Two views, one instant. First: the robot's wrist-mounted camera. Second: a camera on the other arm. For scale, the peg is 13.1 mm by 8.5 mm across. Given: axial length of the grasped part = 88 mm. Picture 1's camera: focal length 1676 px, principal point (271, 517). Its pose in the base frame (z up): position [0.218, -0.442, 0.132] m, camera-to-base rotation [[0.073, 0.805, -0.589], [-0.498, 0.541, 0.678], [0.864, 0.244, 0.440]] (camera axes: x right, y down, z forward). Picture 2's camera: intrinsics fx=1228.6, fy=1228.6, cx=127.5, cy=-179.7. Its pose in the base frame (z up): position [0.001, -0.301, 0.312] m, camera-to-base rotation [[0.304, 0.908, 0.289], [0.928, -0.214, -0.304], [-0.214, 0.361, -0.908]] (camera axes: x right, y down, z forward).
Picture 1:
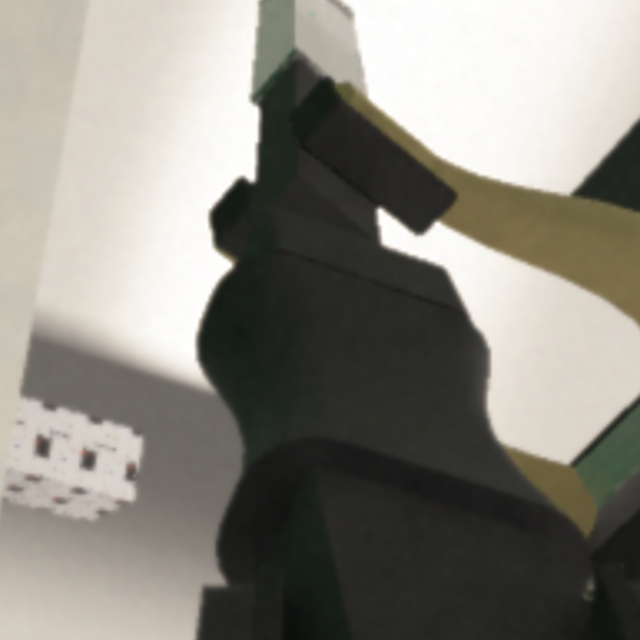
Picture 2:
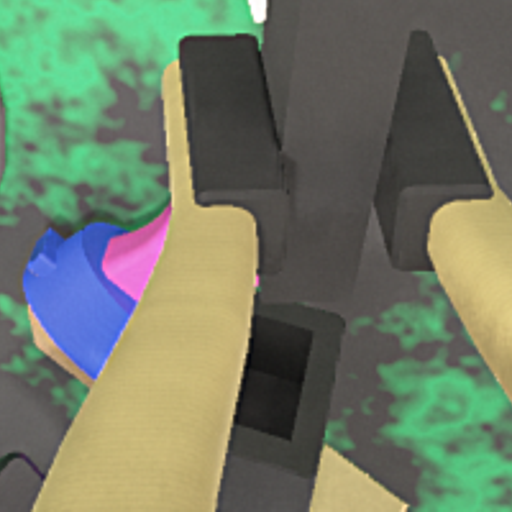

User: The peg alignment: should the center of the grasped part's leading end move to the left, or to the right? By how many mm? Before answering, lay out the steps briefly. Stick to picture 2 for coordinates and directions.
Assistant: Leading end at (262, 371), peg at (296, 240)
Gap along the axis ≈ 26.5 mm
Pushed straight on, it lands at (282, 239)
Its miss has a component of 14.6 px to the left
Scale that way ≈ 10.34 px/mm
Offset = 14.6 / 10.34 = 1.4 mm
Answer: right, 1.4 mm

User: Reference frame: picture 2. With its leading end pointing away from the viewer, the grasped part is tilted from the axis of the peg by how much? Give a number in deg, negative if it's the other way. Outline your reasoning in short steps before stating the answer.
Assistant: Leading end at (262, 371)
20 mm back along its center line: (247, 467)
If it were straight, that would be at (251, 452)
The difference has a component of 16.4 px toward the viewer
At about 8.37 px/mm, that's 16.4 / 8.37 = 2.0 mm
Its tail end leans asin(2.0 / 20) = 6° that way, so its leading end points away from the viewer
Answer: 6

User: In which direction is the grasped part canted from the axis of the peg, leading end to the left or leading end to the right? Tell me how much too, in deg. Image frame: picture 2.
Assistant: 0°

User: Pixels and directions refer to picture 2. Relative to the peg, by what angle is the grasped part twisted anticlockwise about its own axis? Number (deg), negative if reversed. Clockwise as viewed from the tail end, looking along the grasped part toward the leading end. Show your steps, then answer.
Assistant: Across its leading end, its midline runs from (194, 351) to (332, 392)
Matched to the peg, that would run from (192, 372) to (332, 371)
So it's rolled about 19° anticlockwise
Answer: 19

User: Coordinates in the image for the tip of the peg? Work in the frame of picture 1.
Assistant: (317, 238)

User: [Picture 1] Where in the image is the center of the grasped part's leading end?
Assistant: (329, 305)

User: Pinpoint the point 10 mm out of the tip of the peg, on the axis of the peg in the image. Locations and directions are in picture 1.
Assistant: (318, 265)

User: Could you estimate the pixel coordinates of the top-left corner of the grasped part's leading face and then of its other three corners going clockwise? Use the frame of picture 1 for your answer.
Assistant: (263, 200), (452, 267), (390, 403), (207, 343)

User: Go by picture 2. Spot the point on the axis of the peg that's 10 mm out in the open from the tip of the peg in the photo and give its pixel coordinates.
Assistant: (288, 294)

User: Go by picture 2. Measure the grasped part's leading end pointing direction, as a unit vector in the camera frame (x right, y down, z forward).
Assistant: [0.03, -0.83, -0.56]

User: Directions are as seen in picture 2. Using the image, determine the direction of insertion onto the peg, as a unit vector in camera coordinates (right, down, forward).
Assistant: [0.00, -0.77, -0.63]

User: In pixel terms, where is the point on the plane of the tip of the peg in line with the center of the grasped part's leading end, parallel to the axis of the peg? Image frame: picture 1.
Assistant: (324, 228)

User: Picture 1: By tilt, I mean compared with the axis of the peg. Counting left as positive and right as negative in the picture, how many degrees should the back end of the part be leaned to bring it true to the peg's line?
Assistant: 5°
